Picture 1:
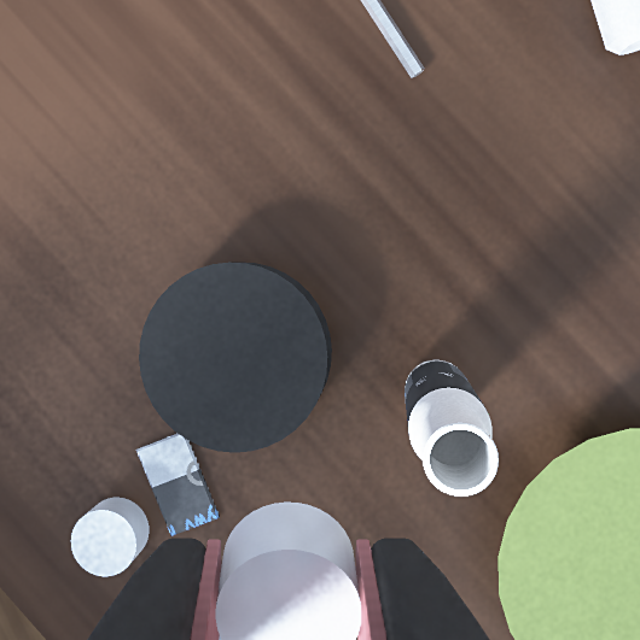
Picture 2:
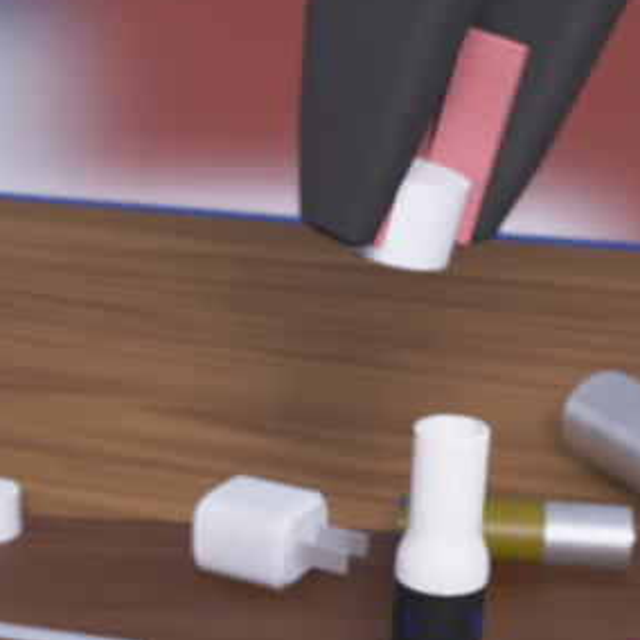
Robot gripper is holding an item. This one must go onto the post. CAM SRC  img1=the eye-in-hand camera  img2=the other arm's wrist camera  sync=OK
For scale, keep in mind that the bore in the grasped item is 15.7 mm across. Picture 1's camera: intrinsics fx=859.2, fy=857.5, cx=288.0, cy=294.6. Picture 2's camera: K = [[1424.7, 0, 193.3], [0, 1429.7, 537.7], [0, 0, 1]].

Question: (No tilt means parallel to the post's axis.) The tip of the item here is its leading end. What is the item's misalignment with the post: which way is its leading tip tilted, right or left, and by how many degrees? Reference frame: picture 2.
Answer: Left, 12.7 degrees
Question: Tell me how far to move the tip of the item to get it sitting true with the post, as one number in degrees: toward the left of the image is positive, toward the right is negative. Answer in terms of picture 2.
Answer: -12.7°
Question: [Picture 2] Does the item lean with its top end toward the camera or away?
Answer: toward
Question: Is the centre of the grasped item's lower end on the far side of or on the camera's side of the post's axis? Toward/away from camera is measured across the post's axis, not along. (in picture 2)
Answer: camera's side
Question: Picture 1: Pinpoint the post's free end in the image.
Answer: [460, 459]
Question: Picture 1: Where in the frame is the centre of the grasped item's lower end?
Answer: [288, 561]
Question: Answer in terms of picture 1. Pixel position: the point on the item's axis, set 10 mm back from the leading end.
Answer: [288, 600]
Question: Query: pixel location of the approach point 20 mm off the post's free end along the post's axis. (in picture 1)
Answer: [470, 488]
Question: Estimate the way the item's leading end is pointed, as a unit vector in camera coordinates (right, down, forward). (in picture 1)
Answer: [0.00, -0.23, 0.97]
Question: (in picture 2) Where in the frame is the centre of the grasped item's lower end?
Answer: [390, 249]
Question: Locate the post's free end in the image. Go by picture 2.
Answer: [452, 427]
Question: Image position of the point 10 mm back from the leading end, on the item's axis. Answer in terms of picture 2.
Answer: [407, 190]
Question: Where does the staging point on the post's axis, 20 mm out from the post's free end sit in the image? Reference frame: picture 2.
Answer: [459, 323]
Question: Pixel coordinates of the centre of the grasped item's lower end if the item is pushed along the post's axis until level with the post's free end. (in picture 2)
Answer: [378, 471]
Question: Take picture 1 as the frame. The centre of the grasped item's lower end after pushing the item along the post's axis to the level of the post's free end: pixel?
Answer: [312, 490]
